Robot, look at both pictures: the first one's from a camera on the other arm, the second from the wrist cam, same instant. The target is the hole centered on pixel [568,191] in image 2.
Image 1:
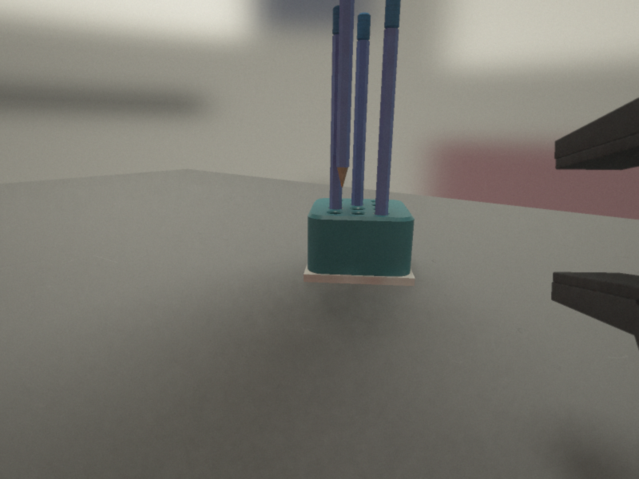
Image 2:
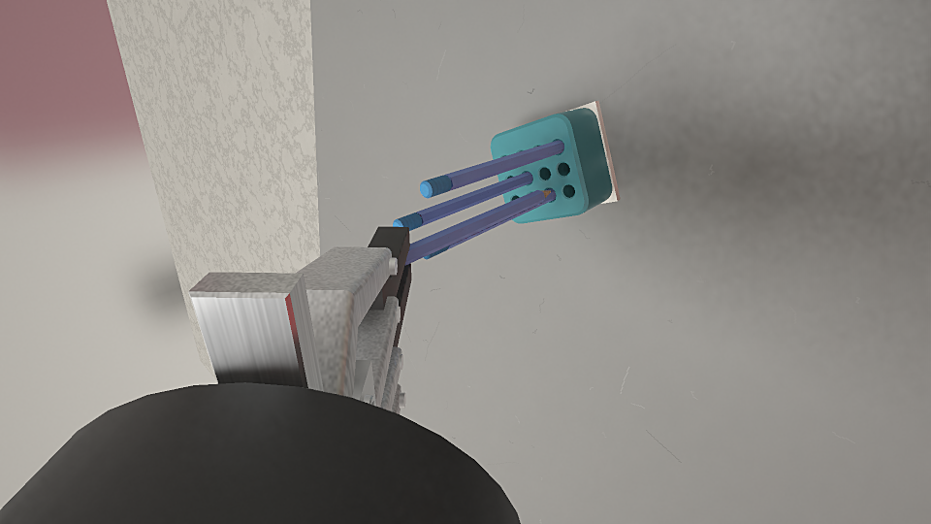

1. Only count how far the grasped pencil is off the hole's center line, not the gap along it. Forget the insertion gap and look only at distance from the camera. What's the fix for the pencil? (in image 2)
Move it toward the camera.

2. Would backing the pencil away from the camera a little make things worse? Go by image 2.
Yes

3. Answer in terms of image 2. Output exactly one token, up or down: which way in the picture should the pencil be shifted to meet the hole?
down
